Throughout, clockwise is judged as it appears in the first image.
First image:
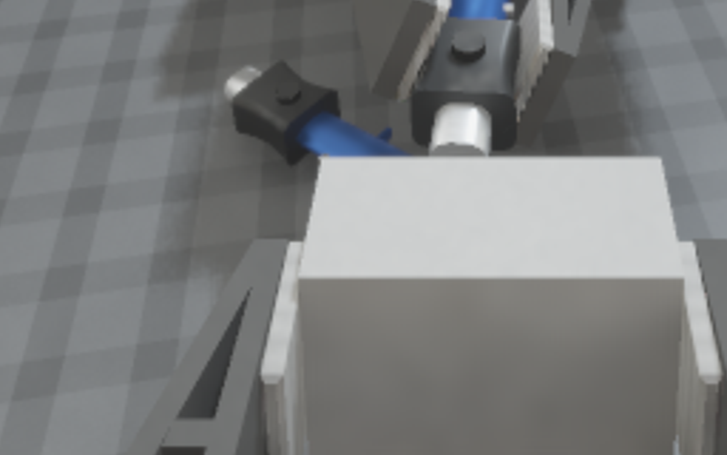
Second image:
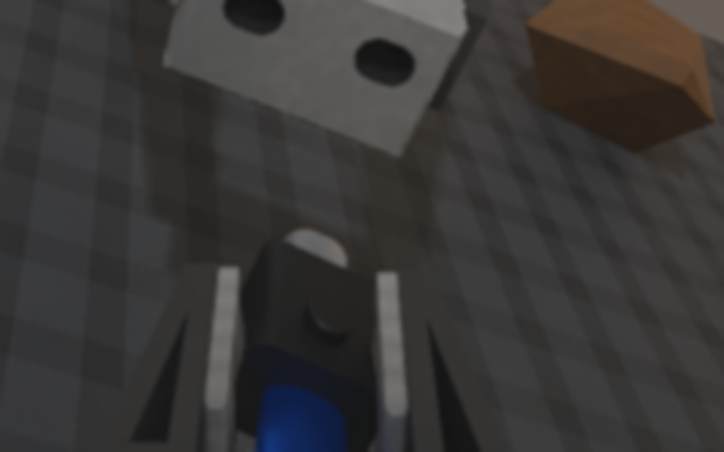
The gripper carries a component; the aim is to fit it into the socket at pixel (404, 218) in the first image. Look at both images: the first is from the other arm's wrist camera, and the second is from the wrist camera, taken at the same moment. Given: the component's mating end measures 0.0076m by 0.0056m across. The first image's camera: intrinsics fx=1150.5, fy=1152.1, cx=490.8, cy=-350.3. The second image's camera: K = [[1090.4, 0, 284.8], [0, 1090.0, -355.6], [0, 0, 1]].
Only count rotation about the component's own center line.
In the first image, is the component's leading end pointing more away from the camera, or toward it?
Toward

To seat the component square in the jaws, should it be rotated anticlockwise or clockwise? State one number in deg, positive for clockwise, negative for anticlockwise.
+23
